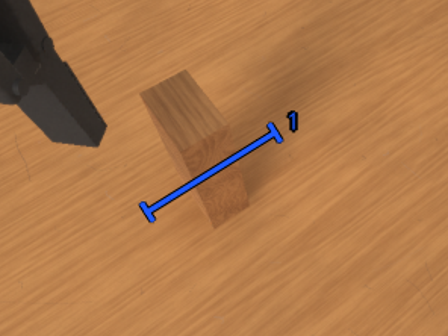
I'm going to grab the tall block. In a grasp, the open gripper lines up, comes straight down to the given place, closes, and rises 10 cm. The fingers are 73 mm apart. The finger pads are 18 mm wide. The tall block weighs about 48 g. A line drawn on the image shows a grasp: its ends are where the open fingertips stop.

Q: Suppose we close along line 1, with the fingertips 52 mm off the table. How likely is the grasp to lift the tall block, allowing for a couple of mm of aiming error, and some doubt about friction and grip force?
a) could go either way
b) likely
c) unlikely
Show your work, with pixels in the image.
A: Open fingertips: (147, 212) and (275, 132)
Way in: clear.
The fingers overlap it by 34 mm from their tips.
Width at the pads: 23 mm
Once gripped, the pads press on it head-on.
Weight: about 48 g
Center of mass: (201, 156), 16 mm horizontally from the middle of where it's gripped
The pads can hold that.
Answer: b
